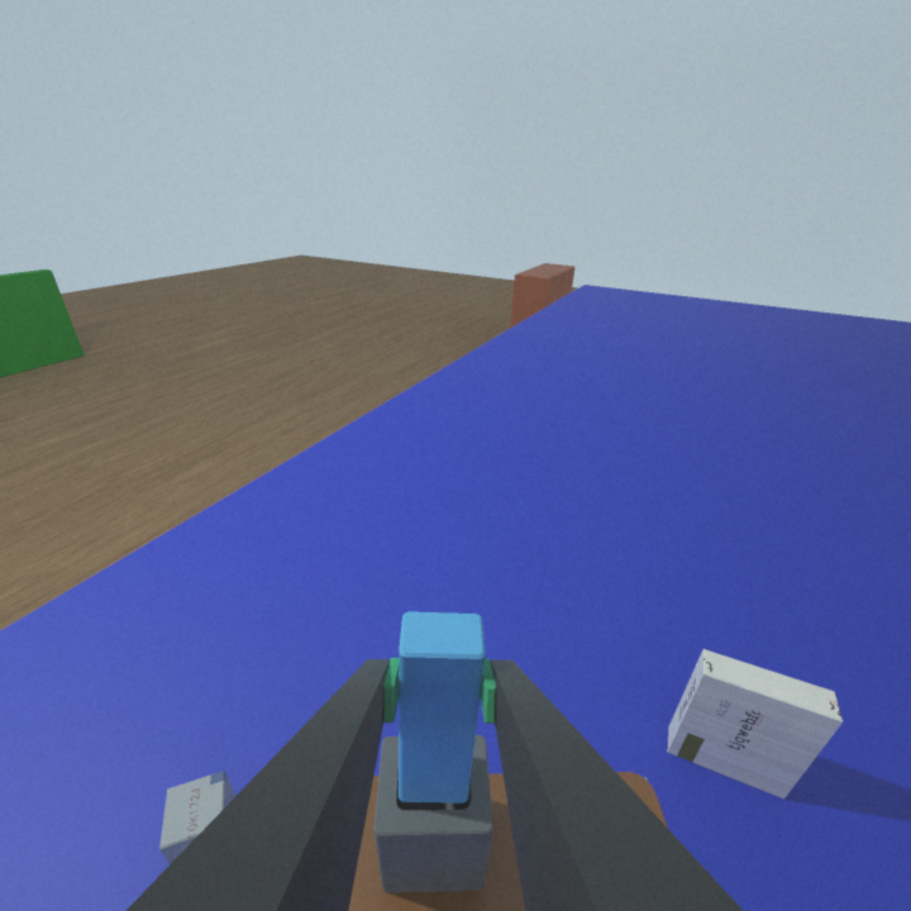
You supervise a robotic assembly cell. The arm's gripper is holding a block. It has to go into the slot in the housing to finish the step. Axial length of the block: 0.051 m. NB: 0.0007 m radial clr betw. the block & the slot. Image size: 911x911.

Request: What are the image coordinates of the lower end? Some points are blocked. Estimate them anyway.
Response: [433, 778]

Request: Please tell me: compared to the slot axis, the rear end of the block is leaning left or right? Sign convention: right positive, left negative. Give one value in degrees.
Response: 2

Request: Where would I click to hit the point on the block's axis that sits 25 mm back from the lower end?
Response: [437, 713]

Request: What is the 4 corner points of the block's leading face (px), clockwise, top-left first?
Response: [403, 756], [464, 757], [465, 801], [400, 800]

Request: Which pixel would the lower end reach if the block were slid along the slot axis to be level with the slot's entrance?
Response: [433, 779]

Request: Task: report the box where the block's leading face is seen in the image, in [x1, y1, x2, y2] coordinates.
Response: [400, 756, 465, 801]

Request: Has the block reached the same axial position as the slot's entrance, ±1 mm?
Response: Yes

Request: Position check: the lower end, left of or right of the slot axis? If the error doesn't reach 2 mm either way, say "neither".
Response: neither

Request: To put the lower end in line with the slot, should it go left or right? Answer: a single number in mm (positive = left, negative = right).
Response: 0

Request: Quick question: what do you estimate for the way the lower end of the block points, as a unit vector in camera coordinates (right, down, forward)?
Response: [-0.05, 0.89, 0.46]

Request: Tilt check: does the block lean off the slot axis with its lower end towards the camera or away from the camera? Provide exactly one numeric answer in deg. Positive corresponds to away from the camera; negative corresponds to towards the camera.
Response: -4

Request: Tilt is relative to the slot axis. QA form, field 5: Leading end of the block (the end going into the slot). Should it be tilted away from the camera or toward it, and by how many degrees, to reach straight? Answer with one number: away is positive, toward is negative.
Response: 4°

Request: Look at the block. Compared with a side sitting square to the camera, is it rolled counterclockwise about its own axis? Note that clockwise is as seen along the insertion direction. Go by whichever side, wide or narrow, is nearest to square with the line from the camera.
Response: Yes
